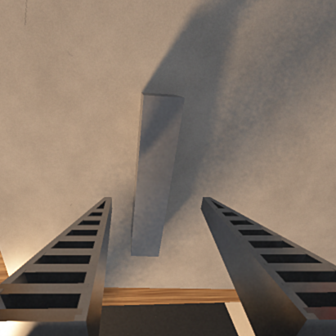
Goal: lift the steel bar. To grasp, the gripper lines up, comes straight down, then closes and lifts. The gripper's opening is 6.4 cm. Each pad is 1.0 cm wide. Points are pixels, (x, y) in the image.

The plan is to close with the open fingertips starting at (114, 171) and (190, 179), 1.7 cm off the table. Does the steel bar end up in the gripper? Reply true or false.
true
